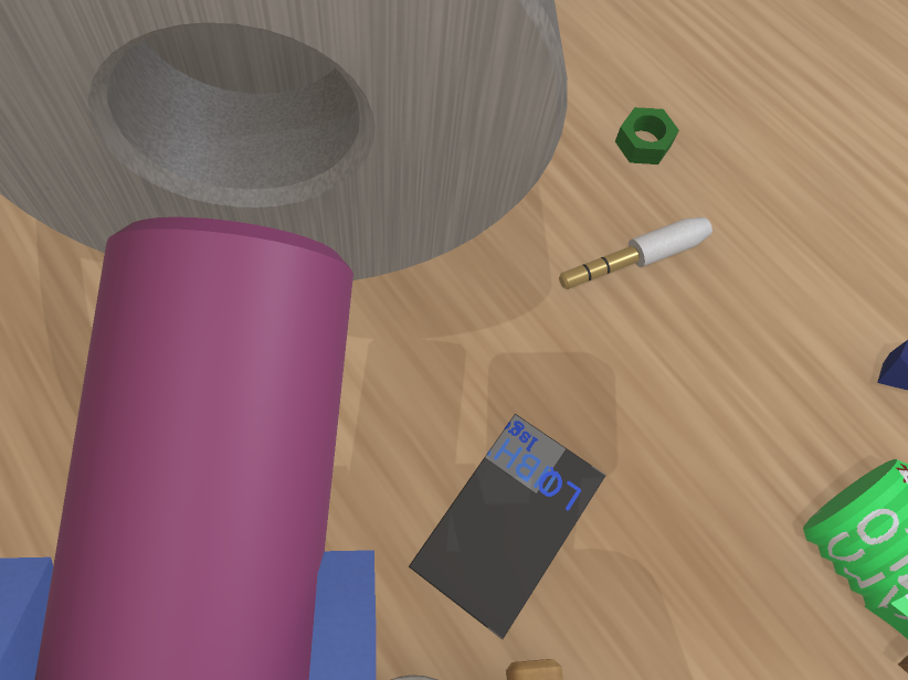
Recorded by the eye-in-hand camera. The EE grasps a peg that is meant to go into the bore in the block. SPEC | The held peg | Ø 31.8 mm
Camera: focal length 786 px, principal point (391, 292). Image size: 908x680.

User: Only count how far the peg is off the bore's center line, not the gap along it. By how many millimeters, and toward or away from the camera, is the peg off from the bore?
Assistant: 5.7 mm away from the camera.

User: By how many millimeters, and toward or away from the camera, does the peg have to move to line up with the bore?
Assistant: 5.7 mm toward the camera.

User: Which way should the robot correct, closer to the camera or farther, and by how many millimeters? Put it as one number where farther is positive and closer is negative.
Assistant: -5.7 mm

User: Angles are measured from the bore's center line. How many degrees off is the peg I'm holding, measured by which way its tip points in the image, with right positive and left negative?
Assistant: 3°

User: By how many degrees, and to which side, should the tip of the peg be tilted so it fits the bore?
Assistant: 3° to the left

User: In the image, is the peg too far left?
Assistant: No

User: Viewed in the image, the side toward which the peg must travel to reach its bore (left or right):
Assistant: Left

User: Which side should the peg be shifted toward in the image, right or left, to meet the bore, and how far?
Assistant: Left, 1.3 mm

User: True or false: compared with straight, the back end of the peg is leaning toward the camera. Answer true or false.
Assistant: false

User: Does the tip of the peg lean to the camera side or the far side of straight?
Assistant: It leans to the camera side, by 18°.

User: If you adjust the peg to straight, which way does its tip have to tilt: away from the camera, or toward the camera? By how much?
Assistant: Away from the camera, 18 degrees
